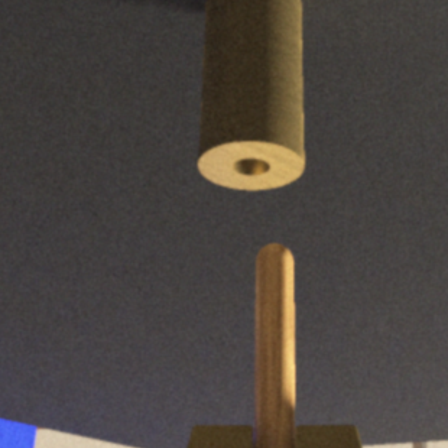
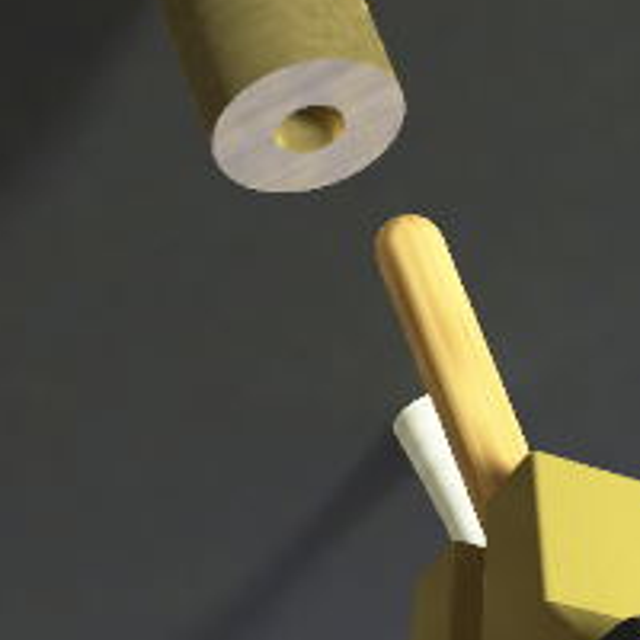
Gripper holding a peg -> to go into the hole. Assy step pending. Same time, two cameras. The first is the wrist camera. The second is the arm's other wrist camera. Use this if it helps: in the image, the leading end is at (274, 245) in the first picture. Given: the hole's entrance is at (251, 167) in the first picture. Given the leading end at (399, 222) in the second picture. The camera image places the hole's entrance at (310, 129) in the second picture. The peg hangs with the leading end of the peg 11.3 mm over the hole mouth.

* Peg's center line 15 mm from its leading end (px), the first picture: (274, 350)
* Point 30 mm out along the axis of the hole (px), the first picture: (248, 375)
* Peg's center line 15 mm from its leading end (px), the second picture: (466, 393)
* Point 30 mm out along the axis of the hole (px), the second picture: (439, 464)
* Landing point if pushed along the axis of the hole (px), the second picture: (351, 100)
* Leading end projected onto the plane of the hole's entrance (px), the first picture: (274, 174)
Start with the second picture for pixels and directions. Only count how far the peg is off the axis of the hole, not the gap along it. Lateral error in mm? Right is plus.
4 mm
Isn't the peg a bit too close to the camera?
Yes
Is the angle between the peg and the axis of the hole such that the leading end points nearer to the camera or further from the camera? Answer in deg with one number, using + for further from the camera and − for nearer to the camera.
0
